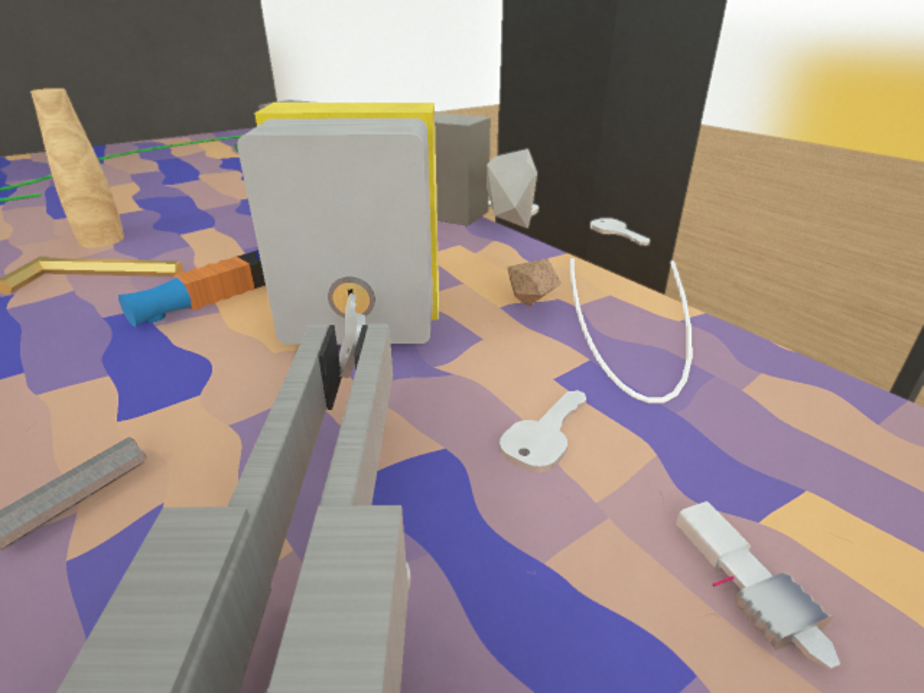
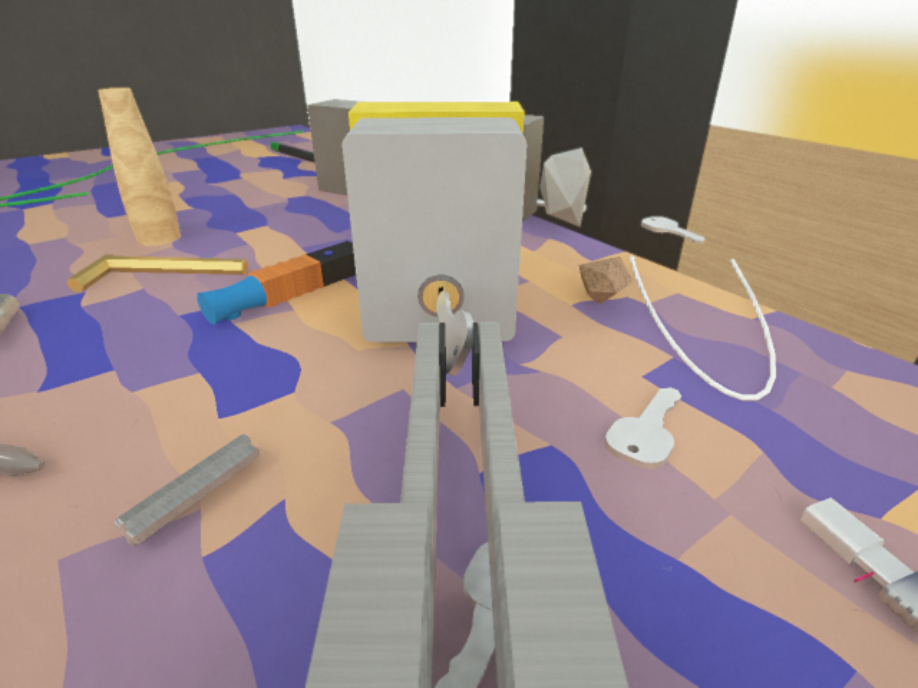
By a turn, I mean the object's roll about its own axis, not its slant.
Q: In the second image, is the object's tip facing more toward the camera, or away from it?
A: away

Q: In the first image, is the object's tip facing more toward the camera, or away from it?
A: away

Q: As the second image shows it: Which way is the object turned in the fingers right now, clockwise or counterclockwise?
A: clockwise

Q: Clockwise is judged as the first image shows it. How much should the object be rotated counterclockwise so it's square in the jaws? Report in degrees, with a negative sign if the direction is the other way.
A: 24.1

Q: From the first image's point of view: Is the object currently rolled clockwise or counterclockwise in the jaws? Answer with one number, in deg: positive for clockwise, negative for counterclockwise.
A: 24.1

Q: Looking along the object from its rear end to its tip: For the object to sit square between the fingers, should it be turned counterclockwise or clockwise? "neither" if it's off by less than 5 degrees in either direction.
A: counterclockwise
